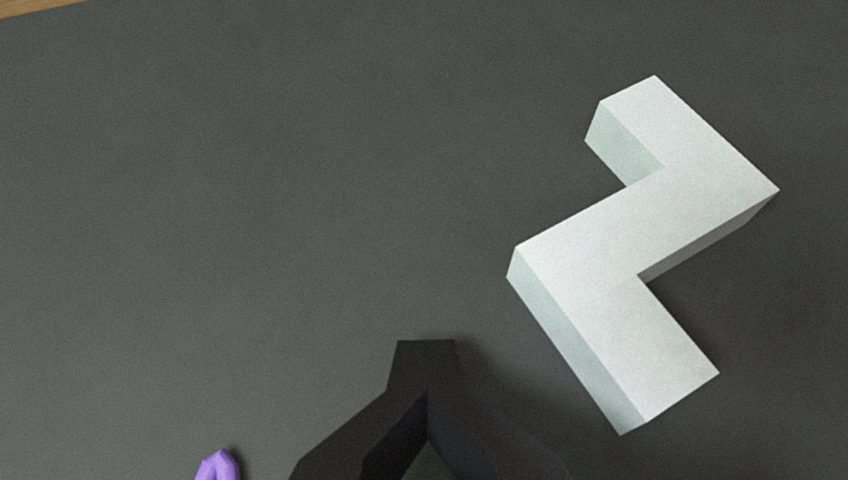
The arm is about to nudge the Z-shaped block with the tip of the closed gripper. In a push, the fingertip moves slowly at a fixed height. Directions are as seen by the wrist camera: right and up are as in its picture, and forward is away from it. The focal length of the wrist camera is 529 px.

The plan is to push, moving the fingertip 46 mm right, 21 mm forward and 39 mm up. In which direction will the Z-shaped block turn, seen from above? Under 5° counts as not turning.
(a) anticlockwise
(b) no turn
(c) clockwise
c

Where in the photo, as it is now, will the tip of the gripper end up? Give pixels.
(559, 234)
